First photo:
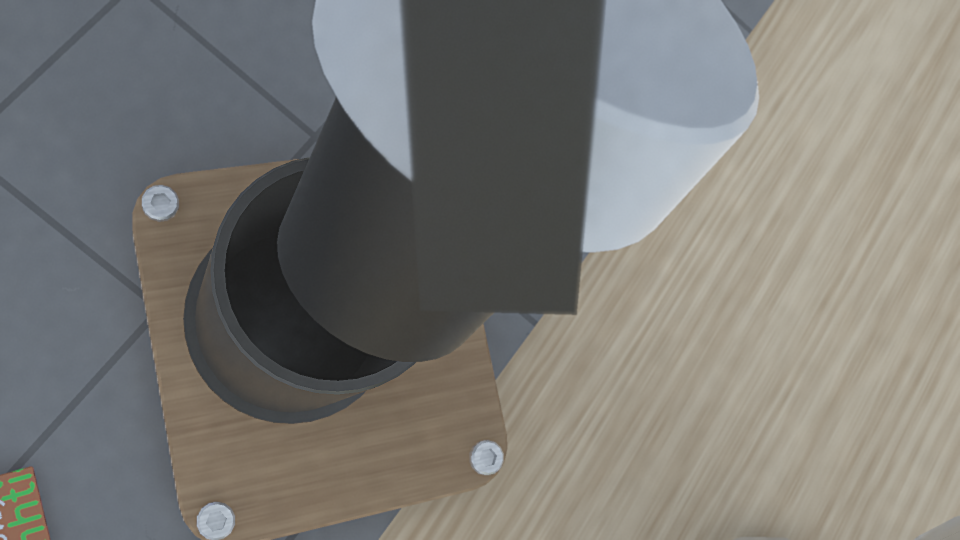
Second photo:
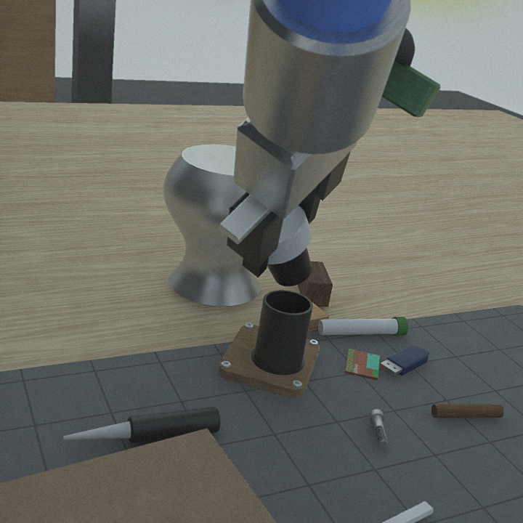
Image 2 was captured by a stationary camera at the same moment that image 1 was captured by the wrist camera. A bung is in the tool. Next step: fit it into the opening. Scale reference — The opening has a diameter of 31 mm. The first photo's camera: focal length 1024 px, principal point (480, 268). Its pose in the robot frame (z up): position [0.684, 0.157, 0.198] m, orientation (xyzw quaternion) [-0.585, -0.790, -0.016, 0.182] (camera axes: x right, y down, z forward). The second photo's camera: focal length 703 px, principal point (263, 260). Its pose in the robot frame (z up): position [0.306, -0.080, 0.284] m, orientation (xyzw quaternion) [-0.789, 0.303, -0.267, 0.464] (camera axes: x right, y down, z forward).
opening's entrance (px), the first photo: (336, 271)
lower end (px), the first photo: (381, 270)
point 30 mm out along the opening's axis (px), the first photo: (381, 224)
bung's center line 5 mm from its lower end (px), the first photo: (399, 245)
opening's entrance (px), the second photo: (288, 301)
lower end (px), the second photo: (292, 271)
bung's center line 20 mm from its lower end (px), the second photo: (284, 251)
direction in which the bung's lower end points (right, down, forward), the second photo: [0.30, 0.68, 0.67]
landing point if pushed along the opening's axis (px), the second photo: (287, 298)
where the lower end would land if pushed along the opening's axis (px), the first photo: (349, 298)

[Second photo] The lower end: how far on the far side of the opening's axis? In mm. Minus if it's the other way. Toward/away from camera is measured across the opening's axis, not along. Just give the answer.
4

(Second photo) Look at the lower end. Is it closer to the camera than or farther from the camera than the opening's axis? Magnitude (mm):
4 mm farther

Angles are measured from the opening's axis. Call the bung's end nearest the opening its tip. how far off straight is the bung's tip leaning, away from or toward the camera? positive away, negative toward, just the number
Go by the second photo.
+23°

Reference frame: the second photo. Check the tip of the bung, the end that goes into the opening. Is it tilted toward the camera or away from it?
Away from it

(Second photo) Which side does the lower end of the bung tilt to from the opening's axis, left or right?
right

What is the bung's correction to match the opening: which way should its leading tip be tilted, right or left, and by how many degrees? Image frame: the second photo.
Left, 22 degrees

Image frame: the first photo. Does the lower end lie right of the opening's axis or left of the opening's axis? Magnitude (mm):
2 mm right
